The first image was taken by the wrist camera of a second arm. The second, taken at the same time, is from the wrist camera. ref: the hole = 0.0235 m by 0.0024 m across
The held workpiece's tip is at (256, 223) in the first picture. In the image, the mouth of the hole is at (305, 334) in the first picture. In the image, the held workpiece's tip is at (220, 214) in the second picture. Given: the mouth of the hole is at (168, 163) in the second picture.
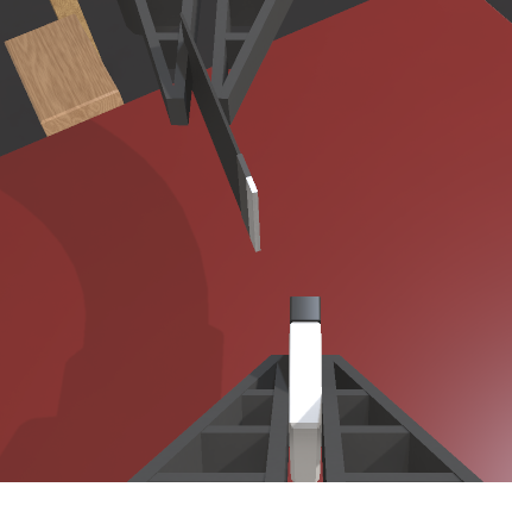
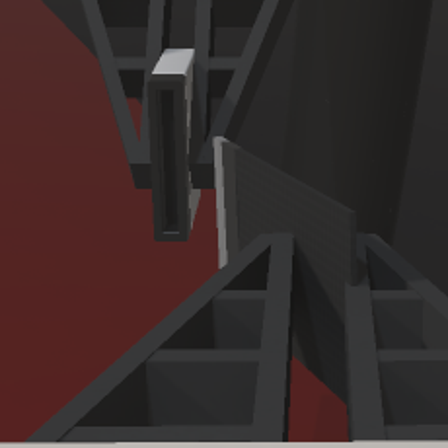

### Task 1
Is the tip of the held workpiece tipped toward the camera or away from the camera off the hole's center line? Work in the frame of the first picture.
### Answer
away

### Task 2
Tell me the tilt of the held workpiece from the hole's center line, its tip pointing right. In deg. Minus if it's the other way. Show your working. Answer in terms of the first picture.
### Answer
Tip at (256, 223)
30 mm back along its center line: (213, 117)
If it were straight, that would be at (260, 120)
The difference has a component of 46.1 px left
At about 4.38 px/mm, that's 46.1 / 4.38 = 10.5 mm
Its tail end leans asin(10.5 / 30) = 20° that way, so its tip points right
=> 20

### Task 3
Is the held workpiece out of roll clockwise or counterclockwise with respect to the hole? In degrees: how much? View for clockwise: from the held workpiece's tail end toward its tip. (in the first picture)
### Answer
counterclockwise, 1°

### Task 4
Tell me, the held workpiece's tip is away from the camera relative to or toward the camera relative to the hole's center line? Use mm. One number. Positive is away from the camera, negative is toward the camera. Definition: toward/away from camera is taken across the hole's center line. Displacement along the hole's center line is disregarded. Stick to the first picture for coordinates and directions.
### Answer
0.0
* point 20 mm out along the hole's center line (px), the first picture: (305, 251)
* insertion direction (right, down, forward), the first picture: [0.00, 0.87, -0.49]
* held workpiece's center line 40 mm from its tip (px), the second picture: (319, 287)
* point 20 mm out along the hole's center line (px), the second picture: (153, 201)
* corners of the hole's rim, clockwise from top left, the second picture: (157, 91), (172, 91), (178, 232), (163, 232)
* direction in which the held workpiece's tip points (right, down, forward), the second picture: [-0.37, -0.23, 0.90]
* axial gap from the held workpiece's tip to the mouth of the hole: 27.1 mm
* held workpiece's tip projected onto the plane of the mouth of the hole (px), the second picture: (232, 160)
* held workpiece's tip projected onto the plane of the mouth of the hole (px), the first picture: (252, 333)
